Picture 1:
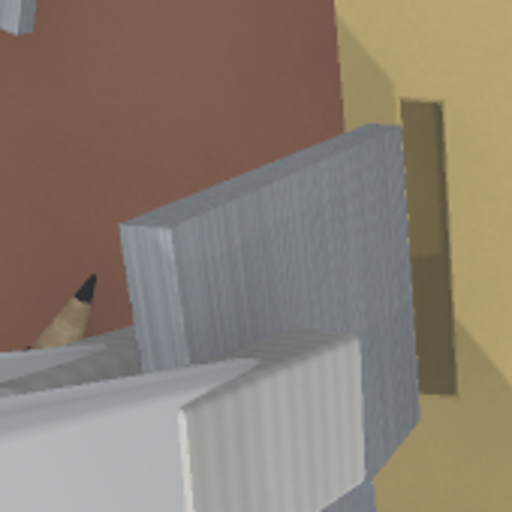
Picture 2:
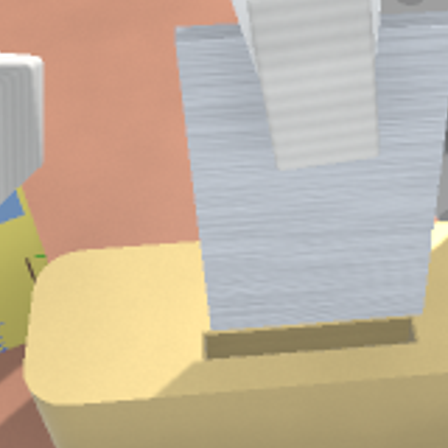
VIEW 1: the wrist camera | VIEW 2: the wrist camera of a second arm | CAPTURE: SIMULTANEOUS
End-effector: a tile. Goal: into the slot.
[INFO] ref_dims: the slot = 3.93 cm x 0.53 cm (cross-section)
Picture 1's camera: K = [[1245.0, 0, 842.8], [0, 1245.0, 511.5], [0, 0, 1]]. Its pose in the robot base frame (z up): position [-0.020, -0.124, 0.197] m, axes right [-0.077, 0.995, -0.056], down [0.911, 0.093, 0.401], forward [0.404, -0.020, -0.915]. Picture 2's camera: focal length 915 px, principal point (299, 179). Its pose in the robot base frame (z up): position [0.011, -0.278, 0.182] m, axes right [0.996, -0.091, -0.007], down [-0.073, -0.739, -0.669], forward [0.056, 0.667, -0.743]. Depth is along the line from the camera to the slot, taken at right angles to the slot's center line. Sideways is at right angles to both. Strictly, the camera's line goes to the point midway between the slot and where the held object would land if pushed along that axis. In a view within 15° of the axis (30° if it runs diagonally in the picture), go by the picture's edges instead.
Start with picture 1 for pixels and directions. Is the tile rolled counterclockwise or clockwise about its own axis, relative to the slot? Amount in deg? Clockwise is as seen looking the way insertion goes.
0°
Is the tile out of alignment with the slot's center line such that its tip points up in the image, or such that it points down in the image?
up
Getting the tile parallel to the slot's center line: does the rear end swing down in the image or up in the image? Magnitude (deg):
up, 3°
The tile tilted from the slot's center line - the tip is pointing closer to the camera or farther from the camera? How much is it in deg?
farther, 4°
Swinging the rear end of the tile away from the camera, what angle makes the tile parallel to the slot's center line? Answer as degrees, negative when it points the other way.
4
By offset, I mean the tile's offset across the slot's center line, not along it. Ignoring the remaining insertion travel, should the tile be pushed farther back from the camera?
No.
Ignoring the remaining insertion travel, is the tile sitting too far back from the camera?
Yes.
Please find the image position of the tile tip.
(396, 278)
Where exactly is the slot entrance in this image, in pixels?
(428, 256)
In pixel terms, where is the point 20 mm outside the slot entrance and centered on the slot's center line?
(367, 292)
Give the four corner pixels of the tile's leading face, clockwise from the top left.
(369, 123), (401, 125), (420, 419), (391, 417)
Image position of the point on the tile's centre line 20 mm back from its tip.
(344, 321)
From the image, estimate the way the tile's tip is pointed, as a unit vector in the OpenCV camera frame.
[-0.03, -0.41, 0.91]
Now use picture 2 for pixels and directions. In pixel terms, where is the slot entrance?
(309, 337)
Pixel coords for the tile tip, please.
(316, 314)
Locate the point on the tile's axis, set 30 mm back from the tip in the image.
(316, 193)
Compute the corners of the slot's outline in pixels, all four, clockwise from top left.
(204, 333), (411, 316), (416, 340), (205, 358)
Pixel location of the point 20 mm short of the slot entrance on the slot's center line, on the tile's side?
(309, 273)
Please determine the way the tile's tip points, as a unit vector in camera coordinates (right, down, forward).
[0.01, 0.73, 0.68]
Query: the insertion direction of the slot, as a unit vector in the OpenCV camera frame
[0.01, 0.67, 0.74]
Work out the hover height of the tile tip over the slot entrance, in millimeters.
9 mm
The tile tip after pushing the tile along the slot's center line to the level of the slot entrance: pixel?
(316, 341)
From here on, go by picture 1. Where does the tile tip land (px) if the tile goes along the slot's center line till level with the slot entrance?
(421, 263)
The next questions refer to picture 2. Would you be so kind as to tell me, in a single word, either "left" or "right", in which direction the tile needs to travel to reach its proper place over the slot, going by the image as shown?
left
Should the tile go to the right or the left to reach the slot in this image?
The left
